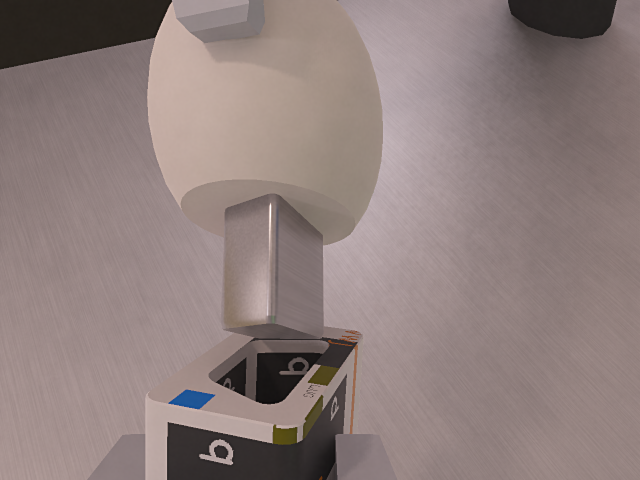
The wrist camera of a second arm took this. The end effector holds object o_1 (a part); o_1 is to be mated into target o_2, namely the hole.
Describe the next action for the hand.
Swing the part's rear end 25 degrees to the near side, pivoting on its tip. Move the part 2 mm to the near side. Then push it straight in.
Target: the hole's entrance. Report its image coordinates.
(269, 362)
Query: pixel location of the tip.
(271, 333)
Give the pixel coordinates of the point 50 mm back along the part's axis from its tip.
(275, 48)
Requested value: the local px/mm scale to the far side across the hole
2.5
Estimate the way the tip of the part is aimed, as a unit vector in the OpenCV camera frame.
[0.01, 0.96, -0.27]
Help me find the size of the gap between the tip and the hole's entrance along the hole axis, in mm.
4 mm
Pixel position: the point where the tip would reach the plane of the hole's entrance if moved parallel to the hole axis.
(270, 357)
